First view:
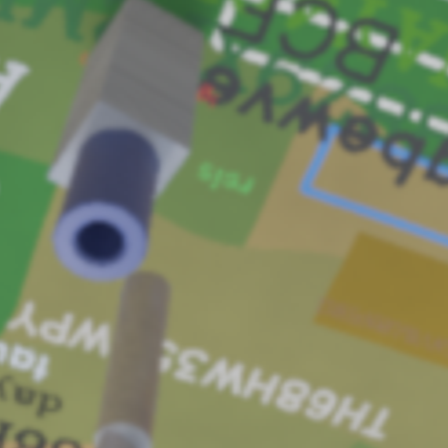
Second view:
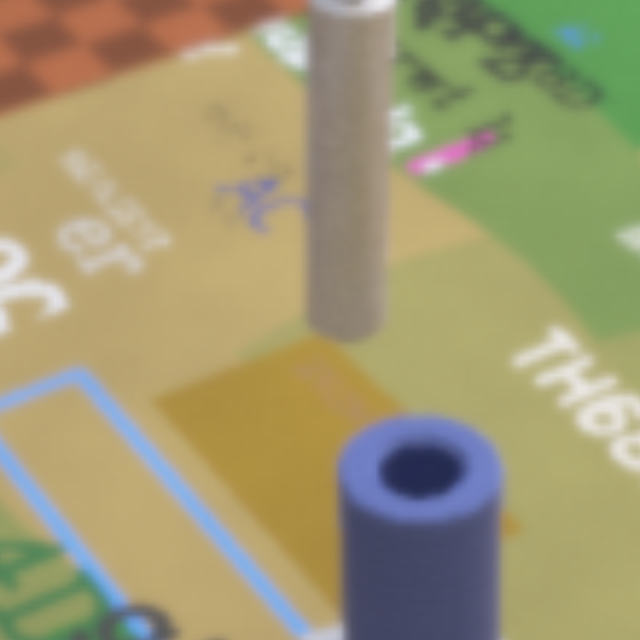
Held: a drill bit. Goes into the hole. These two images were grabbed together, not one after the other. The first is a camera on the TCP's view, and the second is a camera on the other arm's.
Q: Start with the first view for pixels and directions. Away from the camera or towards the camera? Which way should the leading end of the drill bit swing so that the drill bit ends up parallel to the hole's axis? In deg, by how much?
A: 3° away
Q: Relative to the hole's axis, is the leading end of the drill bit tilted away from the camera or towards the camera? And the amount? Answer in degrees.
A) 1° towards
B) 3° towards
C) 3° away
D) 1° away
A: B
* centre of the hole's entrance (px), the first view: (99, 242)
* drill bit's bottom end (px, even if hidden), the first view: (147, 287)
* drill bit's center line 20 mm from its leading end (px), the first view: (134, 366)
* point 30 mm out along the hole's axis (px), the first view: (77, 346)
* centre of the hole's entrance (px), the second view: (419, 465)
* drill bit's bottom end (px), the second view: (345, 323)
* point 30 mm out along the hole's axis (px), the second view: (417, 217)
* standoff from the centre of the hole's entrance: 13.2 mm
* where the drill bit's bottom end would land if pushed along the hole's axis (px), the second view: (348, 426)
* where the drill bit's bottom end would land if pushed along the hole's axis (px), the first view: (153, 245)
